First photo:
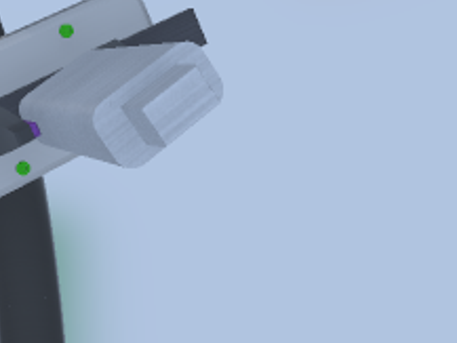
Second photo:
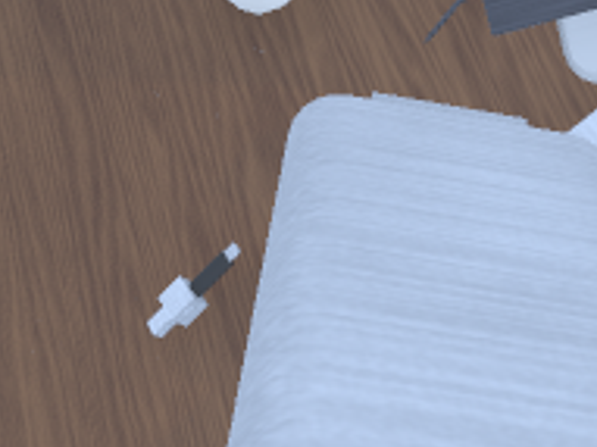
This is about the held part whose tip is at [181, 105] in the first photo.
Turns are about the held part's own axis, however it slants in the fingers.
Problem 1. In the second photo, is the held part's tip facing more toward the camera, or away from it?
away
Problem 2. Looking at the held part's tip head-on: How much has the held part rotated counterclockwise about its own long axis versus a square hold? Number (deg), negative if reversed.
11
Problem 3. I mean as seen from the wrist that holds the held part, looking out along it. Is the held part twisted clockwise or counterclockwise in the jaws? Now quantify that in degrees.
11° clockwise
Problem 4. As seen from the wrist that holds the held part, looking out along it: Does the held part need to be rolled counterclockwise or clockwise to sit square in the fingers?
counterclockwise
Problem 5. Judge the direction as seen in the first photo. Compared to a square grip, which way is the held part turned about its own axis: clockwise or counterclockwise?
counterclockwise
